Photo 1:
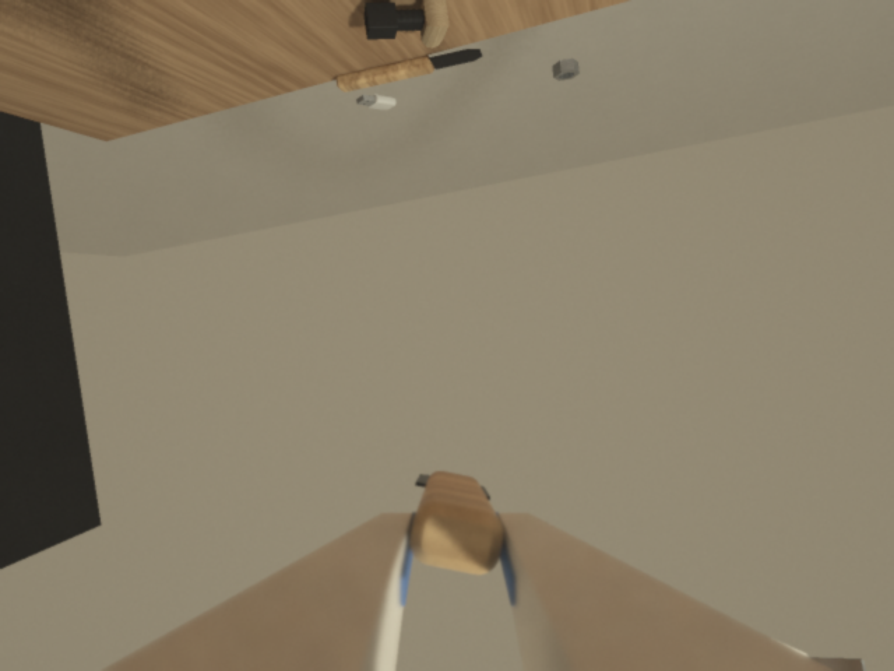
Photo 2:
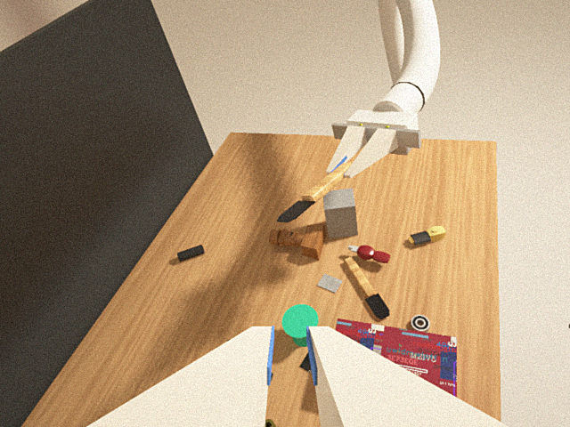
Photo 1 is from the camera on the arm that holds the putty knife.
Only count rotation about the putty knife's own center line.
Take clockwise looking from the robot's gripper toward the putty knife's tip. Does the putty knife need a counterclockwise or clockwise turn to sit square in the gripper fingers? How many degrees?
counterclockwise, 11 degrees
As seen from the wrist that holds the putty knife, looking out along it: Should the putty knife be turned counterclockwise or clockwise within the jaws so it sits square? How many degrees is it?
counterclockwise, 11 degrees
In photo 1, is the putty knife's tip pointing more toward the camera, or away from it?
away
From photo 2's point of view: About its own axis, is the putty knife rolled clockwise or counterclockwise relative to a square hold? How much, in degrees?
counterclockwise, 11 degrees
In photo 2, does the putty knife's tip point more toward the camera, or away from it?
toward
